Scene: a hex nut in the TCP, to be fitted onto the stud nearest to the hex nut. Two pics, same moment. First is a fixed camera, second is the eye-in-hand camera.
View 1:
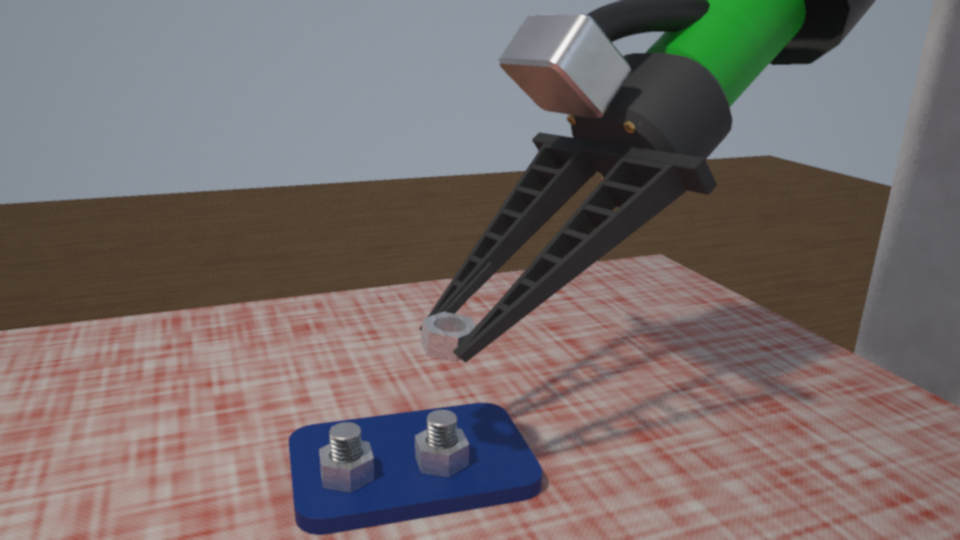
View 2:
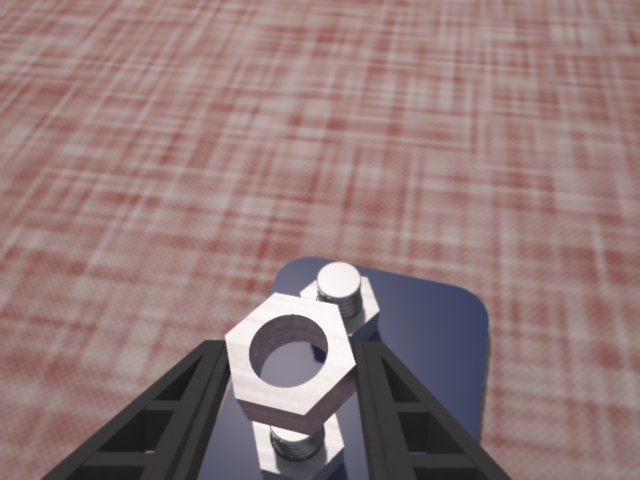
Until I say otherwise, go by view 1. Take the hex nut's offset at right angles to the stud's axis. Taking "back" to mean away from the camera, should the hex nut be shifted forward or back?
forward
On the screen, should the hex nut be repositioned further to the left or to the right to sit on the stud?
It should be repositioned further to the left.
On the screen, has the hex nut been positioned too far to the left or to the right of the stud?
It has been positioned too far to the right.
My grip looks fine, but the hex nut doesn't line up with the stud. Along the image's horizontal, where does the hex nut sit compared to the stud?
To the right of it.
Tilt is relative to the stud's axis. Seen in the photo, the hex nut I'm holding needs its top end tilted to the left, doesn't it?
Yes
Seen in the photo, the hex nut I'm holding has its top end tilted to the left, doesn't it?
No
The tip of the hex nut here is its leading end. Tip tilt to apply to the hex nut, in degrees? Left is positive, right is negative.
-4°
